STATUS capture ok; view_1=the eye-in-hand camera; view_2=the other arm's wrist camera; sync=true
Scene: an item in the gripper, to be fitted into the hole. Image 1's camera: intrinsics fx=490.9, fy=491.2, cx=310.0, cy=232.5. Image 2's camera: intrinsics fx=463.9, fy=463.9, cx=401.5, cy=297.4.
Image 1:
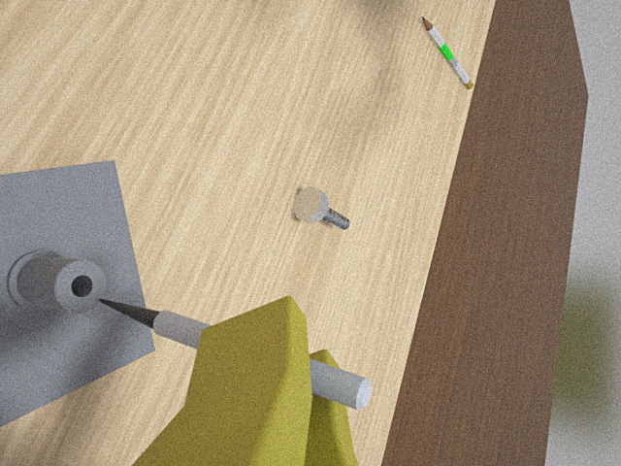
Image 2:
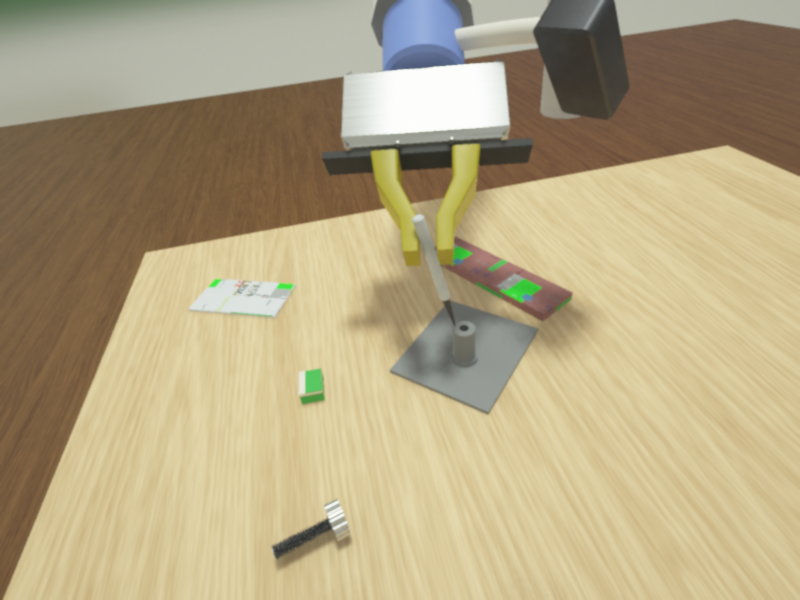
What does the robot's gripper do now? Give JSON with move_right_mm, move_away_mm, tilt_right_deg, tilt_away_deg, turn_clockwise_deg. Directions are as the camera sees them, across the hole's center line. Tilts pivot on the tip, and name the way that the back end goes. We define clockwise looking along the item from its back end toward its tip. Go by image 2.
{"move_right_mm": 6.2, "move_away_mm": 0.4, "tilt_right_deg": 13, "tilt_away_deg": 0, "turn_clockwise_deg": 0}
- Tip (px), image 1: (100, 300)
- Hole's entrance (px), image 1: (82, 286)
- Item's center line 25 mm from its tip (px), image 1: (160, 321)
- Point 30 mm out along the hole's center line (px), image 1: (140, 294)
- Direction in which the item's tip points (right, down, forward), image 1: [-0.86, -0.17, 0.48]
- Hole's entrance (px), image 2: (464, 328)
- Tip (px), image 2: (454, 325)
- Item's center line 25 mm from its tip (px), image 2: (445, 298)
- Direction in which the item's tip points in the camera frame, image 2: [0.31, 0.76, 0.57]
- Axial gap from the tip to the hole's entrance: 0.0025 m
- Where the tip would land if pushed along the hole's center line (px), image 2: (455, 328)
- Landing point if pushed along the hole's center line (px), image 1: (96, 299)
